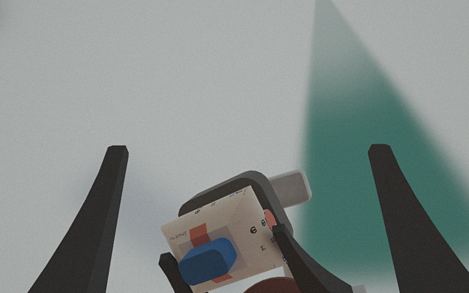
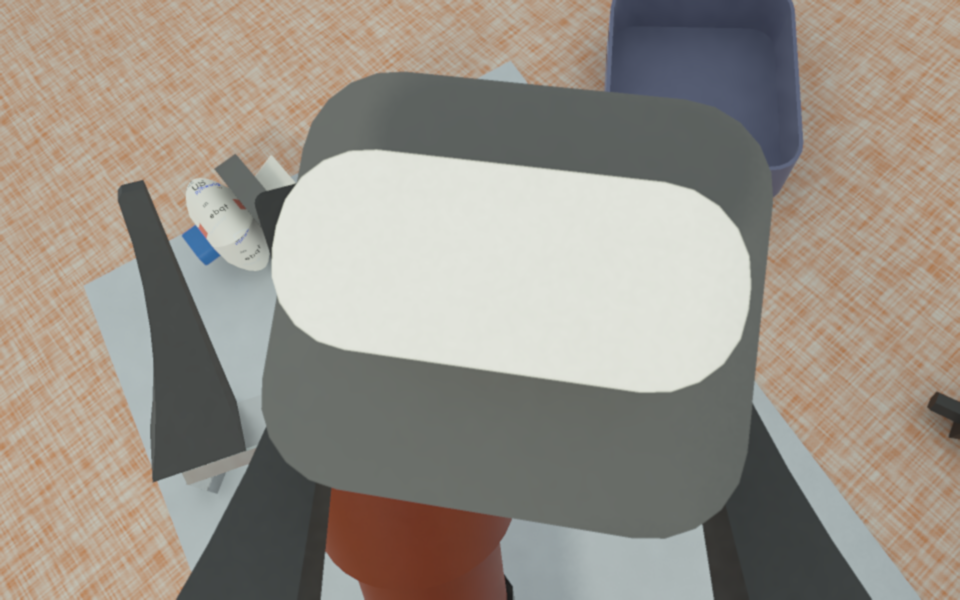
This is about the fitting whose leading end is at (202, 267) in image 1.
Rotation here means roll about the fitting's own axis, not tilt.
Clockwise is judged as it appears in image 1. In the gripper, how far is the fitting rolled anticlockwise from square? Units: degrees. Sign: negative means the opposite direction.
+9
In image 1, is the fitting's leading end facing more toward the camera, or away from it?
Toward
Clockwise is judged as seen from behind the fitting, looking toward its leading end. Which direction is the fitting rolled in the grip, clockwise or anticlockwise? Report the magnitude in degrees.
Clockwise, 9°
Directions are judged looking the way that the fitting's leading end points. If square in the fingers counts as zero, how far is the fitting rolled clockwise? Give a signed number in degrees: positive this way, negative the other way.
+9
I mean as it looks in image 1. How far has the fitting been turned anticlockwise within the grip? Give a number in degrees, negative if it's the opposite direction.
+9
